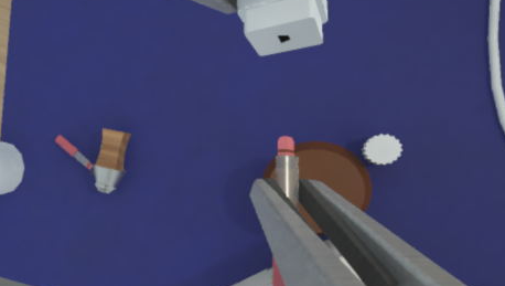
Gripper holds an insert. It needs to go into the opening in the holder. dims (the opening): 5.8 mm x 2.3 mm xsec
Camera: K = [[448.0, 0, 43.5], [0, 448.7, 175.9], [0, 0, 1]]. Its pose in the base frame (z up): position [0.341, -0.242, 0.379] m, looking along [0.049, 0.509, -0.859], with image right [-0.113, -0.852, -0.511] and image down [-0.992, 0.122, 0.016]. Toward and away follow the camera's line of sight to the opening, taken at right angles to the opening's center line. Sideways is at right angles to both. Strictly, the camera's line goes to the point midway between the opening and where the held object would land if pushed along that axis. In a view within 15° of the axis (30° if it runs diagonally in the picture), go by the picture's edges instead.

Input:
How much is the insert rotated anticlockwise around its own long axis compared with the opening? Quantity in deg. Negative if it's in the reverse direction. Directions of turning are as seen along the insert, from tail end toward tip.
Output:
21
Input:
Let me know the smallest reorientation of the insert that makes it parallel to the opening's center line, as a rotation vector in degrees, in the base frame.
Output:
[0, 0, 2]
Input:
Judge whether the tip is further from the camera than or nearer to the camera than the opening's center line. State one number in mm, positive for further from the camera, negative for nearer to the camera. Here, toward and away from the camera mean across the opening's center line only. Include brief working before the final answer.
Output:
Tip at [286, 137], opening at [284, 38]
Gap along the axis ≈ 28.5 mm
Pushed straight in, it lands at [281, 32]
Its miss has a component of 6.2 px nearer to the camera
Scale that way ≈ 1.4 px/mm
Offset = 6.2 / 1.4 = 4.4 mm
=> -4.4
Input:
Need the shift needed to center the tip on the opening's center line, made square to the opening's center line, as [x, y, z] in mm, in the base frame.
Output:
[-0.6, -0.4, -4.4]
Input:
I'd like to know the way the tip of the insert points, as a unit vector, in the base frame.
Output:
[0.99, -0.11, -0.12]
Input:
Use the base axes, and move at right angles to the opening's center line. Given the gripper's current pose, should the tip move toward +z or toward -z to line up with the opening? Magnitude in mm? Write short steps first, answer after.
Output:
Move to the right ≈ 0.6 mm, along [-0.08, -1.00, -0.03]
Move further from the camera ≈ 4.5 mm, along [-0.12, 0.04, -0.99]
z: 0.6 × -0.03 + 4.5 × -0.99 = -4.5 mm
=> 4.5 mm -z
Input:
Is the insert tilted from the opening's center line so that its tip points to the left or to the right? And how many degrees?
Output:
2° right
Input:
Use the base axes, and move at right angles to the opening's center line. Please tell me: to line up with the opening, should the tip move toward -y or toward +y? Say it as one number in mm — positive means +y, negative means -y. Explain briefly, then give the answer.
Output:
Move to the right ≈ 0.6 mm, along [-0.08, -1.00, -0.03]
Move further from the camera ≈ 4.5 mm, along [-0.12, 0.04, -0.99]
y: 0.6 × -1.0 + 4.5 × 0.04 = -0.4 mm
=> -0.4
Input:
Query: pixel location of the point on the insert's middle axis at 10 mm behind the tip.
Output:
[287, 175]
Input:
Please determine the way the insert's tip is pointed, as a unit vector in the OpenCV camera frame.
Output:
[0.04, -0.99, 0.10]
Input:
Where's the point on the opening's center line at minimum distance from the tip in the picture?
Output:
[289, 140]
